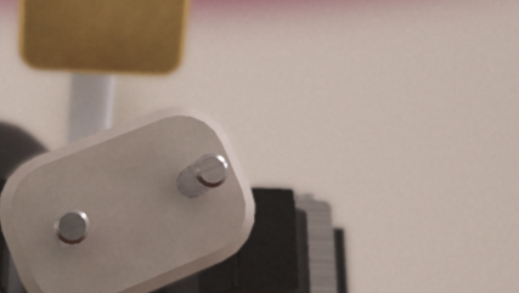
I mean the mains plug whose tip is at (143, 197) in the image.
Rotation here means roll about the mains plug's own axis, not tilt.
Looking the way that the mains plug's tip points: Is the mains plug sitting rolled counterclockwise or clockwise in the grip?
Clockwise
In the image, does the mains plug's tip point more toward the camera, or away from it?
Toward
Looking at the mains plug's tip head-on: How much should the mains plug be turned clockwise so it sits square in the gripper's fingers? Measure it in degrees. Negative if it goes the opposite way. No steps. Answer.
+23.6
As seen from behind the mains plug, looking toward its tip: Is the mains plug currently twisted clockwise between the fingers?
Yes
